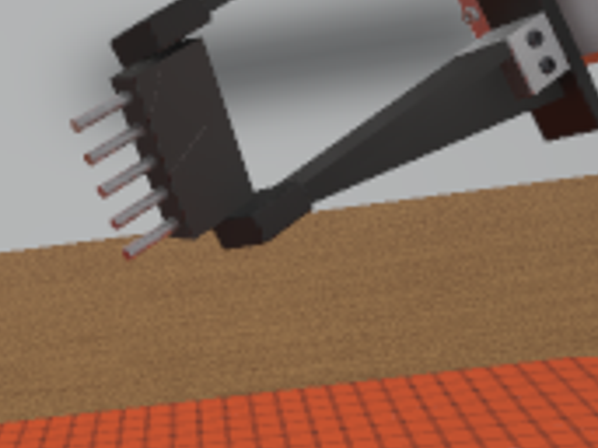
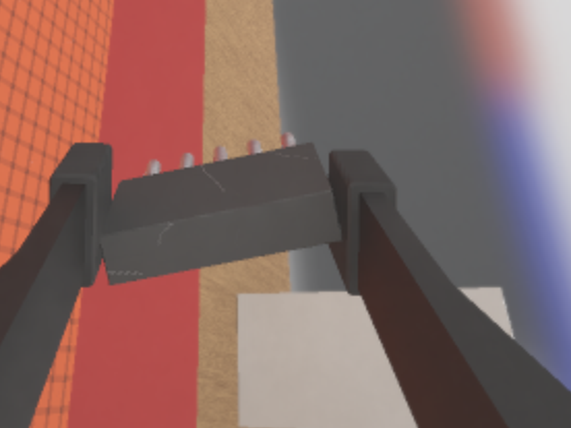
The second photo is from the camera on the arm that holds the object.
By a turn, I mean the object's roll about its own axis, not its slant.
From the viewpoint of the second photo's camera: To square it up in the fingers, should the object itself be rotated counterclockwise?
no
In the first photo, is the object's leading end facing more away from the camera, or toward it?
toward
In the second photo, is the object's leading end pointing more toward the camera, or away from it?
away
